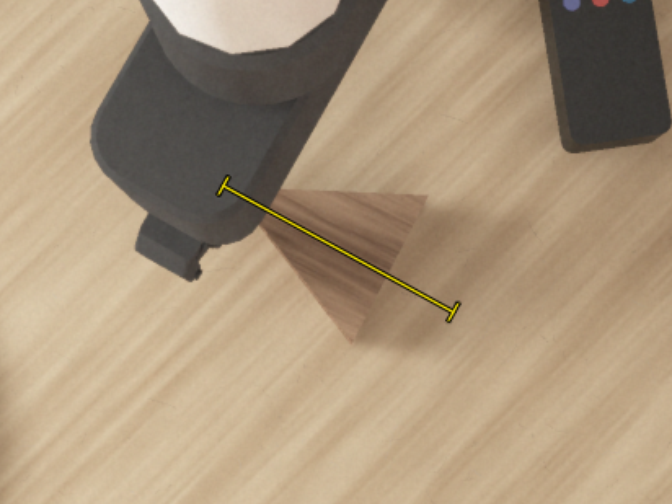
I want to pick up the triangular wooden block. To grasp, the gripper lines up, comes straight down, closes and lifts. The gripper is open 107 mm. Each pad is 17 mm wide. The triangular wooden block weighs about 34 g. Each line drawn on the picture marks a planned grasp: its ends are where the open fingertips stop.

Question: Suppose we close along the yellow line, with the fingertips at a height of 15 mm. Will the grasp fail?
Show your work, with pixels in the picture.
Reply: Open fingertips: (223, 185) and (453, 312)
Way in: clear.
The fingers overlap it by 8 mm from their tips.
Width at the pads: 71 mm
Once gripped, the pads press on it head-on.
Weight: about 34 g
Center of mass: (337, 244), 11 mm horizontally from the middle of where it's gripped
The pads can hold that.
Answer: No
